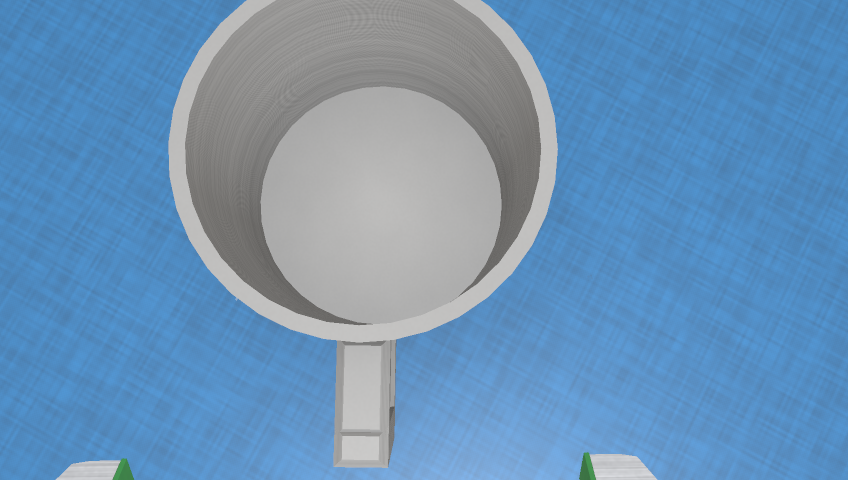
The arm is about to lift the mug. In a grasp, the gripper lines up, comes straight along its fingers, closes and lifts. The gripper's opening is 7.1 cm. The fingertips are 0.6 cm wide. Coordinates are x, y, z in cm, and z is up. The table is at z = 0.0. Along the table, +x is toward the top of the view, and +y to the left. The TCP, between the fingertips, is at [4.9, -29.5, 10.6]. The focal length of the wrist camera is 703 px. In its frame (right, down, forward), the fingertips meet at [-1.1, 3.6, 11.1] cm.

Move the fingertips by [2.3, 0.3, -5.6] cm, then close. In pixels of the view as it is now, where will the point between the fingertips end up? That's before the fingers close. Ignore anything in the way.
[365, 320]

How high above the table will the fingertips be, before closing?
5.0 cm

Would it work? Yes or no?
Yes
